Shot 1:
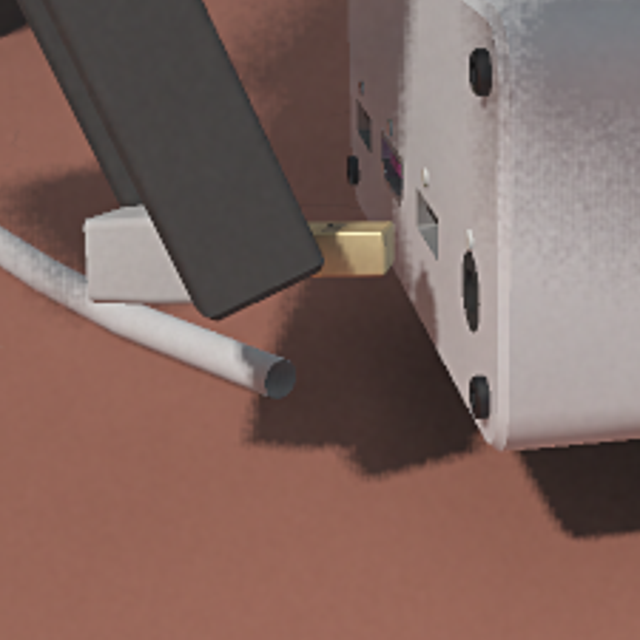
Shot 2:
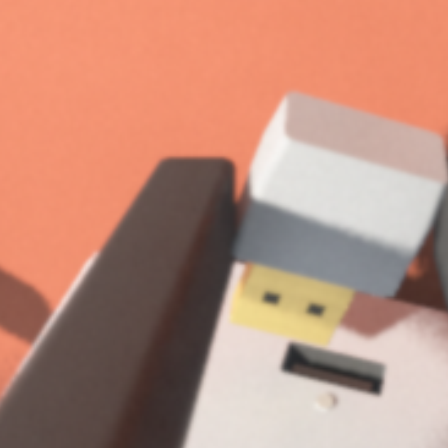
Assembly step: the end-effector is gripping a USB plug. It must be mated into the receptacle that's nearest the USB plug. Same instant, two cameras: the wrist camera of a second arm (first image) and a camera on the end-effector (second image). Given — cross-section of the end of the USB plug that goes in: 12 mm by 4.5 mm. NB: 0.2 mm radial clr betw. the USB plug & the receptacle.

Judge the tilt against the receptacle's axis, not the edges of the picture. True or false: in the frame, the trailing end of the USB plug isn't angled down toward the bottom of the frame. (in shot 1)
True

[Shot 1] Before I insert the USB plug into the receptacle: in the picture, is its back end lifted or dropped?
Lifted

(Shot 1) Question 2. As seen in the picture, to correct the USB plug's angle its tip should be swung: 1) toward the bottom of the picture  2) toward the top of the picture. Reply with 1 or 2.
2

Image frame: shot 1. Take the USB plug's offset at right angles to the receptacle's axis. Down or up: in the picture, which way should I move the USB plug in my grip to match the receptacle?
up

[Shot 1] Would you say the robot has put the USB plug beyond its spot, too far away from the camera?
No

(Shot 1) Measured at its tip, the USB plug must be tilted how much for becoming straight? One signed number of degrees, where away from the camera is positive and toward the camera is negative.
+14°
